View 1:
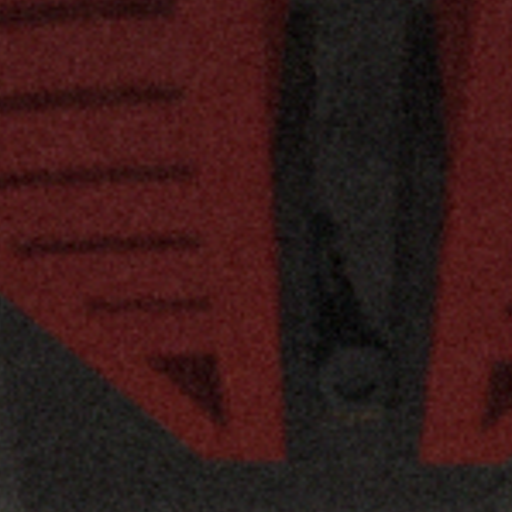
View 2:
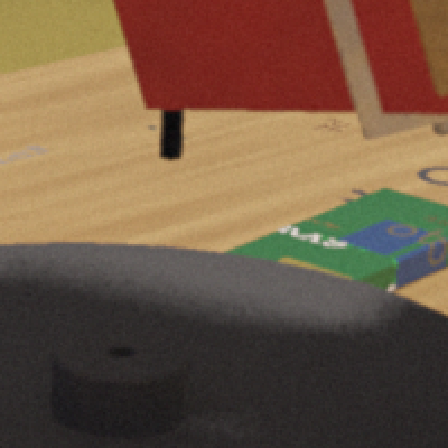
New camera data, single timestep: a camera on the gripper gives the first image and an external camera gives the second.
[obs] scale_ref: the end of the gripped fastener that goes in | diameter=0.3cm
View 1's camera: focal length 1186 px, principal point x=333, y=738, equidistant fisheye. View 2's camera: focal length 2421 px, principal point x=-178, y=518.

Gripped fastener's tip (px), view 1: x=325, y=266
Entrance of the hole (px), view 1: x=319, y=229
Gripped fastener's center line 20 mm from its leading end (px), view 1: x=355, y=381
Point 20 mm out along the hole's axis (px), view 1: x=324, y=307
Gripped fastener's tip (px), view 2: x=170, y=156
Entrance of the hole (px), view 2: x=121, y=352
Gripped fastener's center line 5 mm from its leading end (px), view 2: x=172, y=116
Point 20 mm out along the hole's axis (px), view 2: x=126, y=200
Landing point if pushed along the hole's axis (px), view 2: x=161, y=360
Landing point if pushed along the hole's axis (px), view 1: x=318, y=172
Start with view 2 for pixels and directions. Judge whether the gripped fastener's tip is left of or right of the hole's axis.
Right
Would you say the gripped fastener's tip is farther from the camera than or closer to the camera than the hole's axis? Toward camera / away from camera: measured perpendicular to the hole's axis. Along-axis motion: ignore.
Closer
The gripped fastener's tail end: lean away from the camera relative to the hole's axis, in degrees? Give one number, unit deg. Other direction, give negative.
-3
